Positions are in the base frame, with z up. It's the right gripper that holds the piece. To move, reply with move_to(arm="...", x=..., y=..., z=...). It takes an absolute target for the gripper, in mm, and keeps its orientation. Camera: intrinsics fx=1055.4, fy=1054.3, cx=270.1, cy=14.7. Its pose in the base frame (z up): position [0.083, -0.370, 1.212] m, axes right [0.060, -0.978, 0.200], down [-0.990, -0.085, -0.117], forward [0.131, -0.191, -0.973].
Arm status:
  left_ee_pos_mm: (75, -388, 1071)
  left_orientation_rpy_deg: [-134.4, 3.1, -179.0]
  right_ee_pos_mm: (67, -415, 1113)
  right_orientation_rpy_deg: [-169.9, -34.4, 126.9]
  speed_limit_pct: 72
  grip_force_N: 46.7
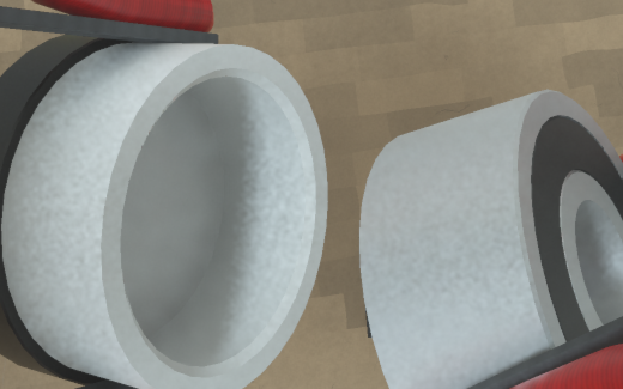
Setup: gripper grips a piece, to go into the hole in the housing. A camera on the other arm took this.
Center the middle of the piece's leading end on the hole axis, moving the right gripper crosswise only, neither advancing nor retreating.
move_to(arm="right", x=71, y=-419, z=1109)
